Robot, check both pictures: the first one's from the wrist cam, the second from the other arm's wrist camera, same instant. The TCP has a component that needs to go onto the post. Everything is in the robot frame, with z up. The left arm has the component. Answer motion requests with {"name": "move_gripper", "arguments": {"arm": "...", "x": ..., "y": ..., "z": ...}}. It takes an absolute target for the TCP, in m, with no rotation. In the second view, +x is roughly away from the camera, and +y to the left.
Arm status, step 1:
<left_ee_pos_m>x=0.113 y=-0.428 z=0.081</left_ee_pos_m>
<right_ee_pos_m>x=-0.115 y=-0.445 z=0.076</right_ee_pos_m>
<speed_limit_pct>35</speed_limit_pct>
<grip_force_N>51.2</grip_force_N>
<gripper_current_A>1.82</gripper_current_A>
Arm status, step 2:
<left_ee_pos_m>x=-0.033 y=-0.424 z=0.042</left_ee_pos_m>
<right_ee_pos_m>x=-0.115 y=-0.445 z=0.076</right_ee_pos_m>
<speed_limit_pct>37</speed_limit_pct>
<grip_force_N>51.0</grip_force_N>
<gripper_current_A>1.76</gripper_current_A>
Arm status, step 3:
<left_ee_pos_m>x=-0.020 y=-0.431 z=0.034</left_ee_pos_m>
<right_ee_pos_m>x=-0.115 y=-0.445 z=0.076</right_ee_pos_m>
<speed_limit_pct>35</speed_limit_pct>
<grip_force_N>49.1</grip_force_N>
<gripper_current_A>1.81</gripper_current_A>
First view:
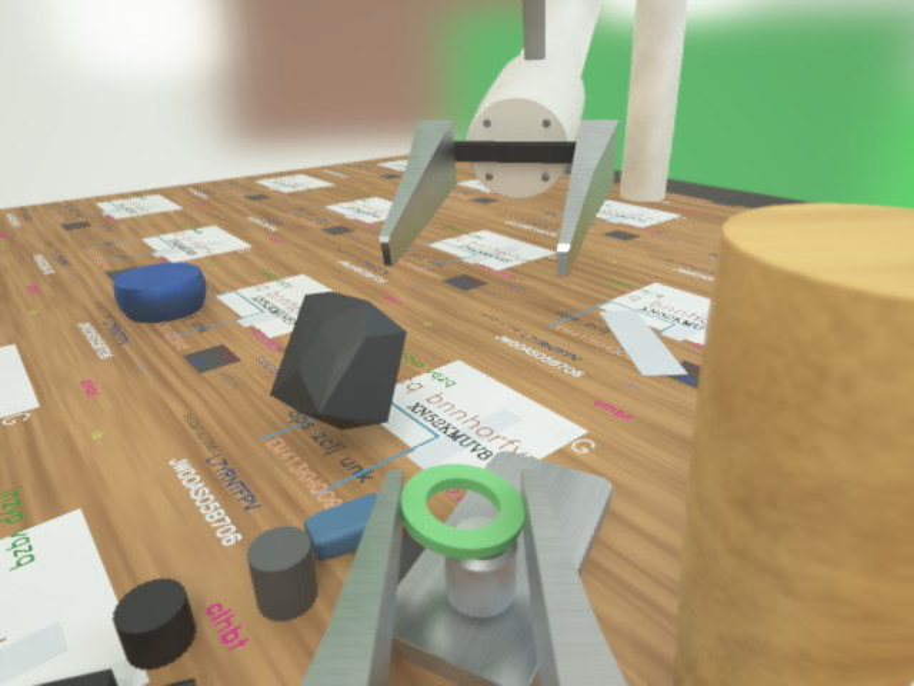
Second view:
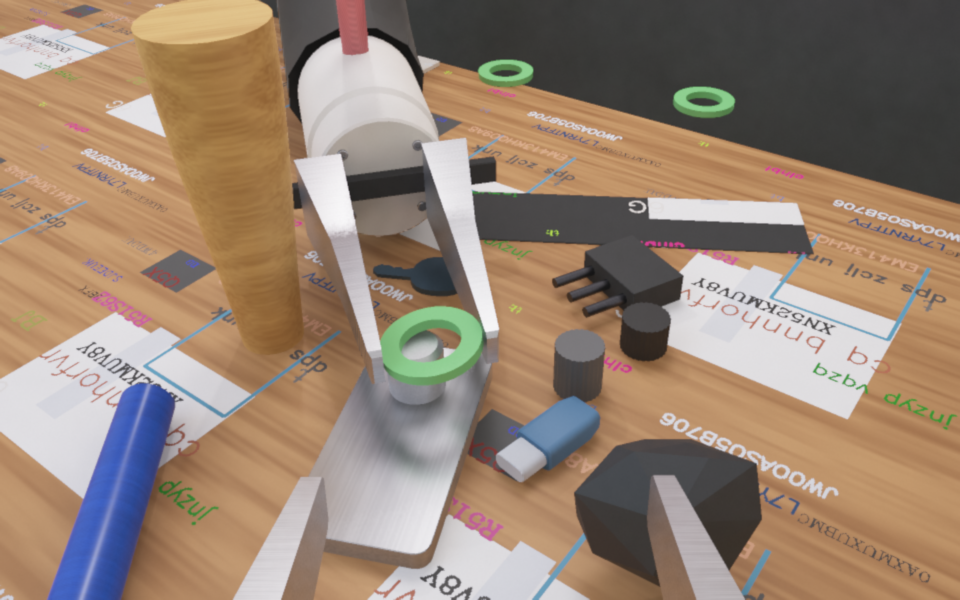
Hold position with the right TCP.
{"name": "move_gripper", "arguments": {"arm": "right", "x": -0.115, "y": -0.445, "z": 0.076}}
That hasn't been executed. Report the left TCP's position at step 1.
x=0.113 y=-0.428 z=0.081
